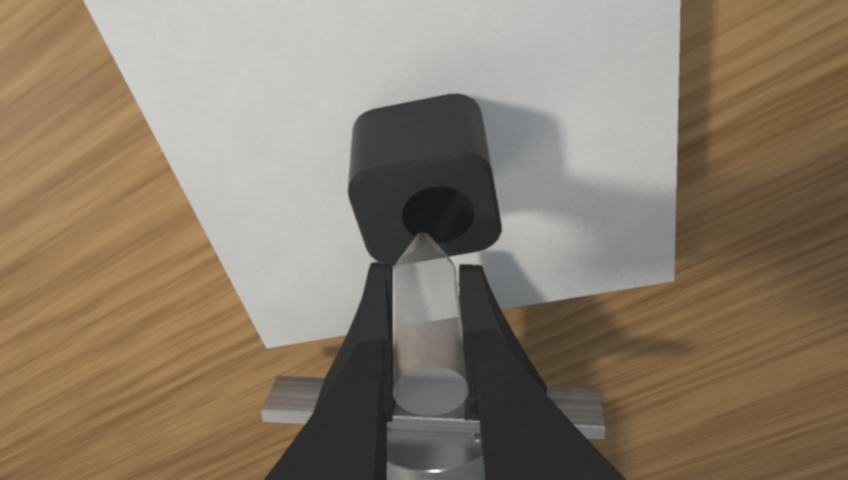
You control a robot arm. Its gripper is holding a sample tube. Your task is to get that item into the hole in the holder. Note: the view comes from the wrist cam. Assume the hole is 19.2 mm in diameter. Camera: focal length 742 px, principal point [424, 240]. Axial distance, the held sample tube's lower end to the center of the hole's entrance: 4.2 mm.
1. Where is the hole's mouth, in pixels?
[438, 215]
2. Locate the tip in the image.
[422, 238]
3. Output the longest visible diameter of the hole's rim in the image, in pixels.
72 px
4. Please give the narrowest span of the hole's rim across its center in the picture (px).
56 px
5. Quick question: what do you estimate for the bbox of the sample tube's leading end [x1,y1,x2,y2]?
[415, 232, 430, 244]
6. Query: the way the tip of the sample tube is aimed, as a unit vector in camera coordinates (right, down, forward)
[-0.03, -0.62, 0.78]
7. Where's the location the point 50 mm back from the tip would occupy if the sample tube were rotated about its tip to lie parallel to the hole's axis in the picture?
[430, 391]
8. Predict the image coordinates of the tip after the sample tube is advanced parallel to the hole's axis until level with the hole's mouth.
[422, 228]
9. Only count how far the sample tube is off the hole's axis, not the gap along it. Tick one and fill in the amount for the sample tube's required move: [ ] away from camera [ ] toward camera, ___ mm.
Toward camera, 4.0 mm
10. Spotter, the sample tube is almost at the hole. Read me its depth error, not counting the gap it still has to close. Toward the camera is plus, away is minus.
-4.0 mm
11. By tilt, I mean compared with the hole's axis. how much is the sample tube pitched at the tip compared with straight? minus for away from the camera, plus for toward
-2.1°
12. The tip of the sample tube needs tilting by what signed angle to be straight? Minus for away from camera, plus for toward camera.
+2.1°
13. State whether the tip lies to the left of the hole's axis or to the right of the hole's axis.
left
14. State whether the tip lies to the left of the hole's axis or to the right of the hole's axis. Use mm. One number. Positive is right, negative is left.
-4.4
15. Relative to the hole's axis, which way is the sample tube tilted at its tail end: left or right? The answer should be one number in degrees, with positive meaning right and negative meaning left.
0.2
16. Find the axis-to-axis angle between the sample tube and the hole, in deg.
2.1 deg
